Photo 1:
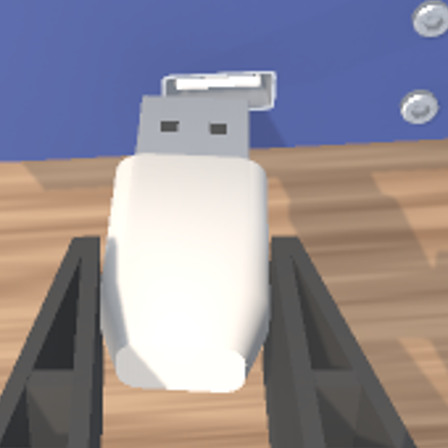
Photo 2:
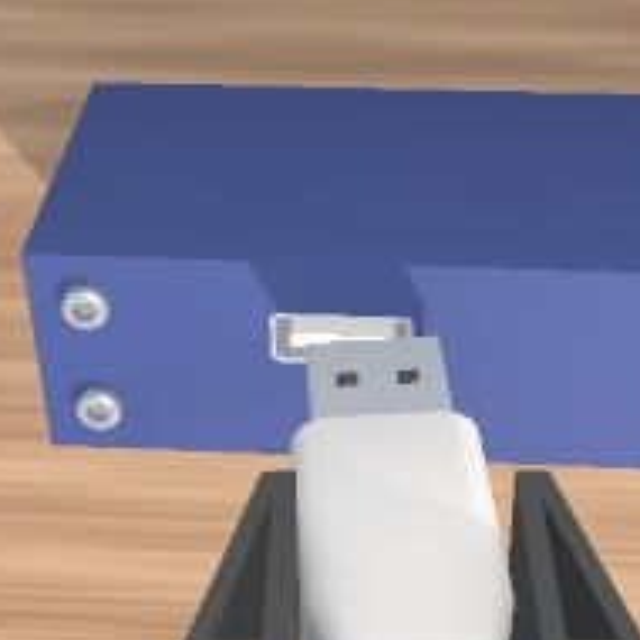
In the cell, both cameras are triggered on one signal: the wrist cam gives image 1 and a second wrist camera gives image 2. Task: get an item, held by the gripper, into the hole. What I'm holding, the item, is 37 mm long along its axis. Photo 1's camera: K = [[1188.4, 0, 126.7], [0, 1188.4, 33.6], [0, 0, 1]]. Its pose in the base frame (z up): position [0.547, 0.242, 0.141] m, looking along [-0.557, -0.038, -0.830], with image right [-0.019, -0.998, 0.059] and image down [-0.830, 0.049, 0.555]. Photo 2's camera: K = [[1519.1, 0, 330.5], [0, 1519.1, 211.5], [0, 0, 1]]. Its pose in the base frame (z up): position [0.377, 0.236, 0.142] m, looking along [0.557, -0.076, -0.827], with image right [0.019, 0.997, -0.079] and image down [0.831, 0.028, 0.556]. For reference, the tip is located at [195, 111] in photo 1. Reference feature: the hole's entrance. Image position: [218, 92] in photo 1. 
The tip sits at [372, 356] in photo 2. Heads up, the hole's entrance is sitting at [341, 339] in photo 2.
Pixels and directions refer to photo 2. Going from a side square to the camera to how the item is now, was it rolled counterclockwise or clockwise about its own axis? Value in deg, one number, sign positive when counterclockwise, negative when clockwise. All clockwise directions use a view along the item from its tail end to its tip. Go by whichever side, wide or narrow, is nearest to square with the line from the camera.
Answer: -6
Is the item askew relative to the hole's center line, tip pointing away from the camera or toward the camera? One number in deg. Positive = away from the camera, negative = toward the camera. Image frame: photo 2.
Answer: 1
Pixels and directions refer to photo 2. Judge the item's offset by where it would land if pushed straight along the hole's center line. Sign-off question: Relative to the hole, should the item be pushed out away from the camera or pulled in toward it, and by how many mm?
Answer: Out away from the camera, 0.7 mm
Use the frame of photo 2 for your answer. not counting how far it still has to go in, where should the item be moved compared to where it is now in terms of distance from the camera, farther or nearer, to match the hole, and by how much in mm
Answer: farther, 0.7 mm
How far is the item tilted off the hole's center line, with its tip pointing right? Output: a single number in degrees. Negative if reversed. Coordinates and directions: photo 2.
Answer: -8
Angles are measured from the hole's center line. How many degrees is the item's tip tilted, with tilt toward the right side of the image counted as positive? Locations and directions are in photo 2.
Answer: -8°
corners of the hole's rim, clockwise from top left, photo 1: [165, 78], [272, 73], [270, 106], [165, 112]
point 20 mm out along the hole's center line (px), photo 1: [242, 210]
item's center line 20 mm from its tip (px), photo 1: [188, 235]
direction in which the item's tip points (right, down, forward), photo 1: [0.08, -0.56, 0.82]
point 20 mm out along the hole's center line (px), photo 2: [323, 493]
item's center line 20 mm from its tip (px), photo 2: [393, 515]
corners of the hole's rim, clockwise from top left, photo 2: [274, 316], [408, 321], [407, 362], [276, 357]
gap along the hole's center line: 2.8 mm
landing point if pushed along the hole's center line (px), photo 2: [373, 337]
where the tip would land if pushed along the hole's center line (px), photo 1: [192, 96]
